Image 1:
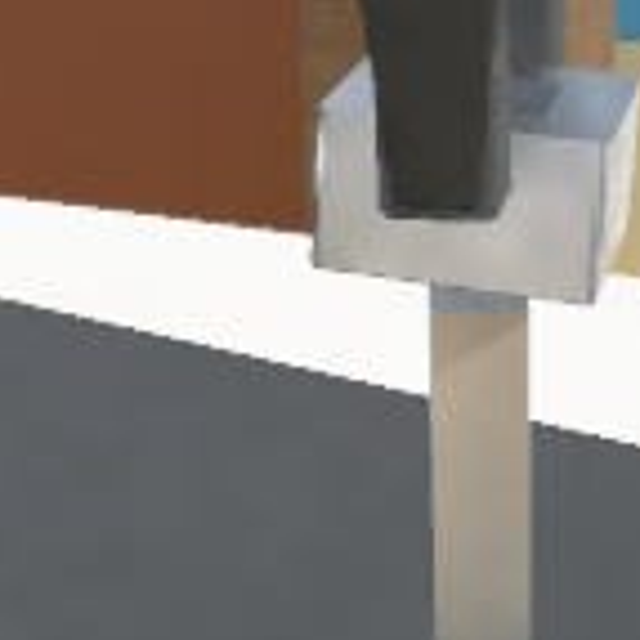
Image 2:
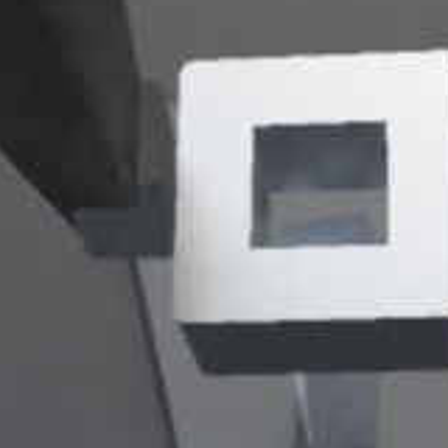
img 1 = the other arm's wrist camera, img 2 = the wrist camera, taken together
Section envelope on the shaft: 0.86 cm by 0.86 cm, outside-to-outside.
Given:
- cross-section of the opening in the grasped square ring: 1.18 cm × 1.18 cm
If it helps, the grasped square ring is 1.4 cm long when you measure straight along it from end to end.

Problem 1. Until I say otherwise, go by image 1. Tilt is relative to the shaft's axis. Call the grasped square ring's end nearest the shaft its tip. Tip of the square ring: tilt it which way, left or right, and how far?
5.1° to the right

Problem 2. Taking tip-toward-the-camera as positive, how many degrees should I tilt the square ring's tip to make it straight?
-3.4 degrees
